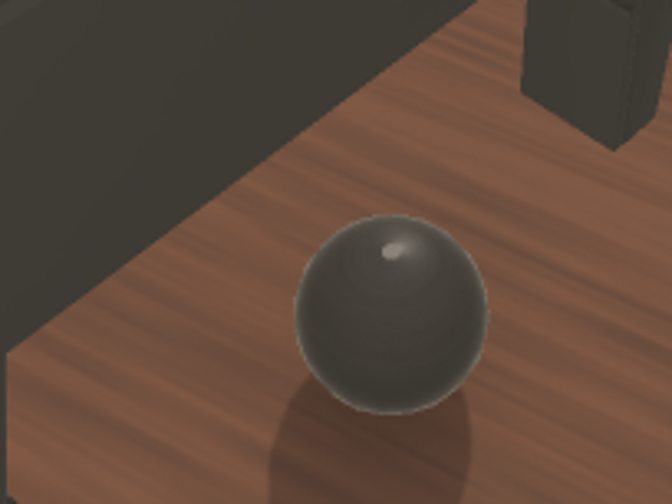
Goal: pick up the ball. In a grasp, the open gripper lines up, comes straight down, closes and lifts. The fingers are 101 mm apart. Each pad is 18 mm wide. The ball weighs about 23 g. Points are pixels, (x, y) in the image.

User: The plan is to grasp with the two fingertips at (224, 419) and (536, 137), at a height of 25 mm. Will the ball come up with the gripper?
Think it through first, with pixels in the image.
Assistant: Way in: clear.
The fingers overlap it by 17 mm from their tips.
Width at the pads: 40 mm
Once gripped, the pads press on it about 10° from head-on.
Weight: about 23 g
Center of mass: (391, 313), 6 mm horizontally from the middle of where it's gripped
The pads can hold that.
Answer: Yes
